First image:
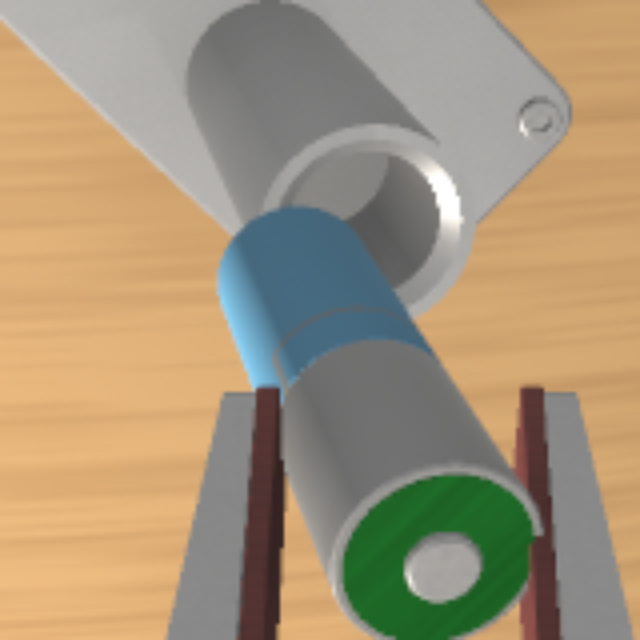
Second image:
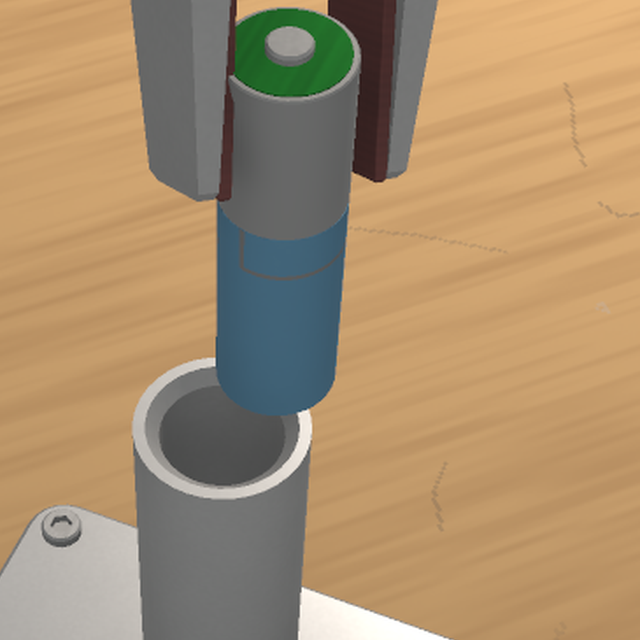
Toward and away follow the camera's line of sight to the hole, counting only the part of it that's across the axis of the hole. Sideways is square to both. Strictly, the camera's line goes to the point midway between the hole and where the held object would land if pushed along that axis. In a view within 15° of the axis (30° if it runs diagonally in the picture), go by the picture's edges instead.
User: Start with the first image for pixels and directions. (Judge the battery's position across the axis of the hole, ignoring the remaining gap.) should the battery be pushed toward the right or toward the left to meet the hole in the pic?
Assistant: toward the right
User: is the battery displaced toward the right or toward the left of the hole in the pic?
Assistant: toward the left
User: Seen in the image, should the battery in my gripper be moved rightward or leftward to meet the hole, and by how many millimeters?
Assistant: Rightward, 8.3 mm
